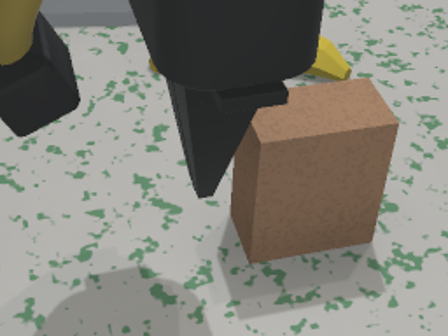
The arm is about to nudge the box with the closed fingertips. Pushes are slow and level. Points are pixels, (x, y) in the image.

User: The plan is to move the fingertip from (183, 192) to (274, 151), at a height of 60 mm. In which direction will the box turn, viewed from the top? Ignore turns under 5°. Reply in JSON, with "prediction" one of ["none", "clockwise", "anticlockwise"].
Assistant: {"prediction": "none"}
